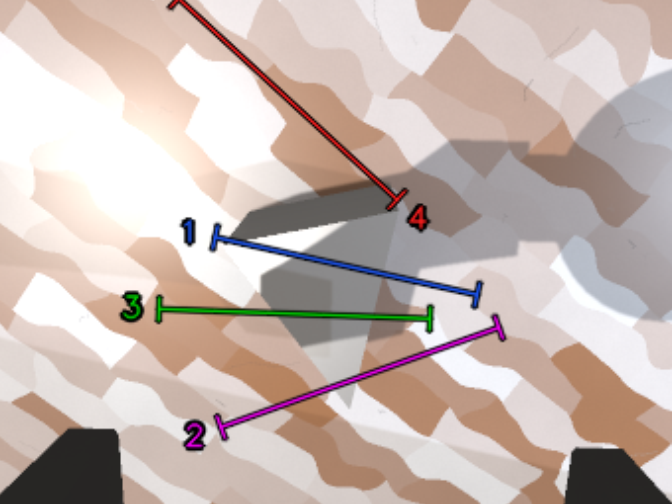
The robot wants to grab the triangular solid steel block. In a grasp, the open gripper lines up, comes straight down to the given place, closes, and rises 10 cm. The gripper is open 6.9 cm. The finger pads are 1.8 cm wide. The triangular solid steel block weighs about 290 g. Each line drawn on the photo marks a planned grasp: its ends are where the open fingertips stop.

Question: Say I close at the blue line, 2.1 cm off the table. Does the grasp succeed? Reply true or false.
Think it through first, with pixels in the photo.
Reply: Open fingertips: (215, 237) and (477, 294)
Way in: clear.
The fingers overlap it by 2.0 cm from their tips.
Width at the pads: 3.6 cm
Once gripped, the pads press on it head-on.
Weight: about 290 g
Center of mass: (327, 268), 0.6 cm horizontally from the middle of where it's gripped
The pads can hold that.
Answer: true
